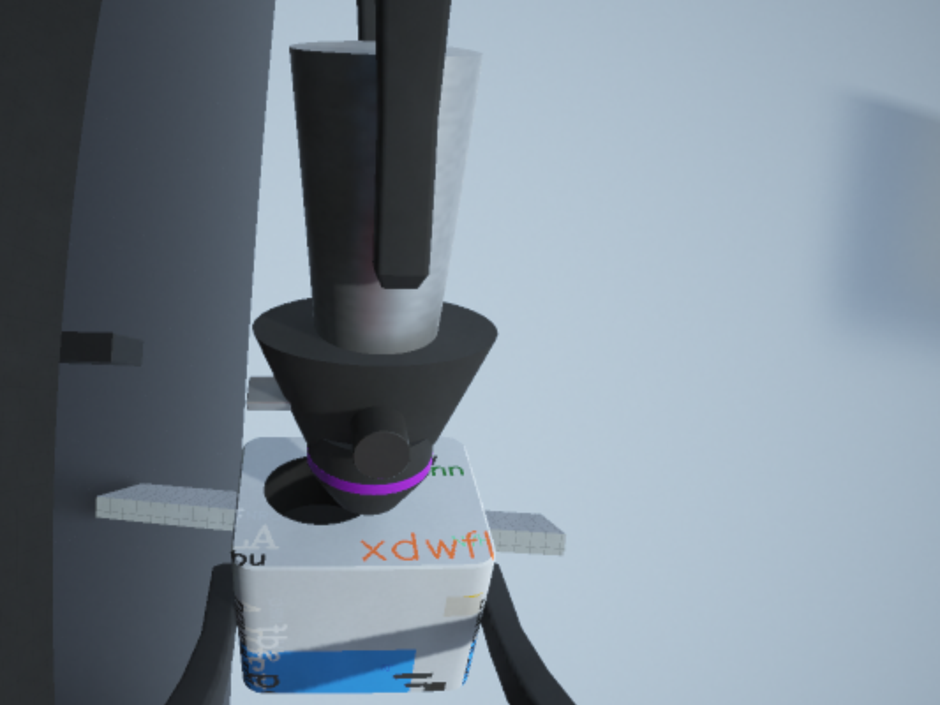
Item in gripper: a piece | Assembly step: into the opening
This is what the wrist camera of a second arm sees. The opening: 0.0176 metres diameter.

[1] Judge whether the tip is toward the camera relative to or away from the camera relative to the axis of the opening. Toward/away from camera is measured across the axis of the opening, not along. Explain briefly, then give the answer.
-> Tip at [367, 494], opening at [320, 488]
Gap along the axis ≈ 4.2 mm
Pushed straight in, it lands at [365, 516]
Its miss has a component of 26.7 px toward the camera
Scale that way ≈ 4.14 px/mm
Offset = 26.7 / 4.14 = 6.4 mm
Answer: Toward
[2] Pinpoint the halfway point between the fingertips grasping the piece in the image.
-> [387, 247]
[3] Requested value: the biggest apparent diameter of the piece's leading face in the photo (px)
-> 65 px
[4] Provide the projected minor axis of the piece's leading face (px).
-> 40 px
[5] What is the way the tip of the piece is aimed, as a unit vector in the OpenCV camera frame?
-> [0.00, 0.83, 0.56]
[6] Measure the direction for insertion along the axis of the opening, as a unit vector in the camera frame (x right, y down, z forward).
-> [0.00, 0.83, 0.56]
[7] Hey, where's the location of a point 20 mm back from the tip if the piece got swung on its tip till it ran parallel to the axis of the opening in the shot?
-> [373, 372]
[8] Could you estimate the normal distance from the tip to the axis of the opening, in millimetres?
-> 9.5 mm
